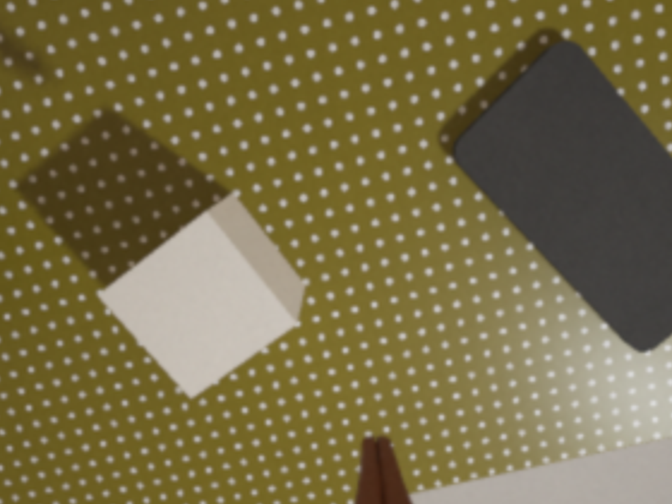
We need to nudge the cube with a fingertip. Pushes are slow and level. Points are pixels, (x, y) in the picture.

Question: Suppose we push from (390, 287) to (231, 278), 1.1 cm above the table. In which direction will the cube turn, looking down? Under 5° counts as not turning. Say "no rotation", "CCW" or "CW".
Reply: CW
